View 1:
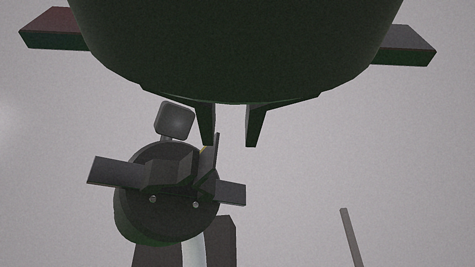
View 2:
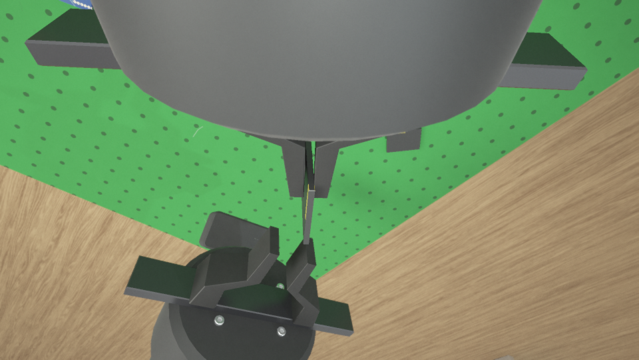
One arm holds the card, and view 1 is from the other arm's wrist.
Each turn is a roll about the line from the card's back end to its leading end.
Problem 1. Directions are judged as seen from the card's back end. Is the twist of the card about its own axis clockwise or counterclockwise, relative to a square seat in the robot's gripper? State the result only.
counterclockwise
